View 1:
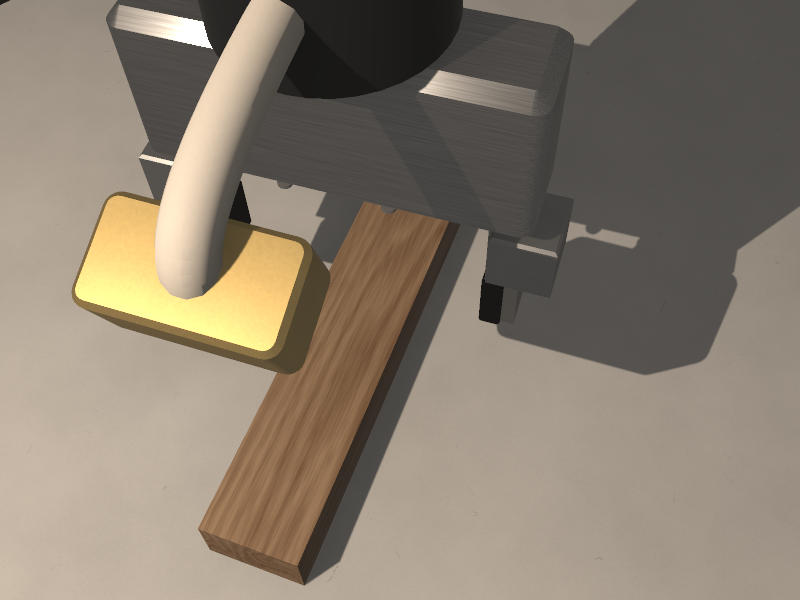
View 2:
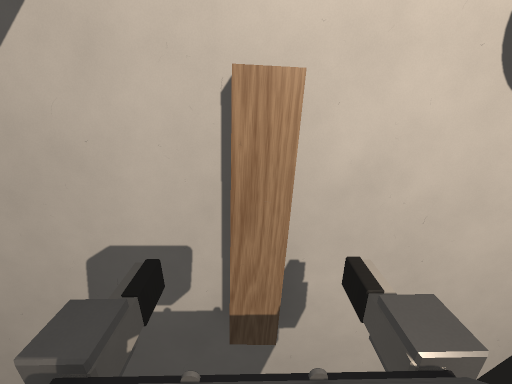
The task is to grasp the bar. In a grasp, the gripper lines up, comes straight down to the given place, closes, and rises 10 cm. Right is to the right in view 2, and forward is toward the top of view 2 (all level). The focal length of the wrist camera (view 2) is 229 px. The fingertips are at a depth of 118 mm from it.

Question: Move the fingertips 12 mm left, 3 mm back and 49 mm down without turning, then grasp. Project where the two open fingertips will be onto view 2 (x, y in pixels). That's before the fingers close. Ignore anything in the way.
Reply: (171, 230) and (301, 228)

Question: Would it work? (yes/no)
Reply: yes

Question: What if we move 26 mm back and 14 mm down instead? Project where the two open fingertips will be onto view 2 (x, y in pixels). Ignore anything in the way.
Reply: (177, 291) and (329, 289)

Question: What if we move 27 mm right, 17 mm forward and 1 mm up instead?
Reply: (213, 245) and (403, 243)
